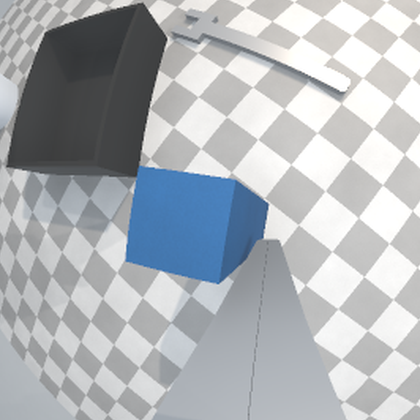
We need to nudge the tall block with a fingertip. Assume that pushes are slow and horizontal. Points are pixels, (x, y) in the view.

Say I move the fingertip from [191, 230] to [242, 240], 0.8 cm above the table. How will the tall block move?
It slides, and turns counterclockwise by about 50° (seen from above).
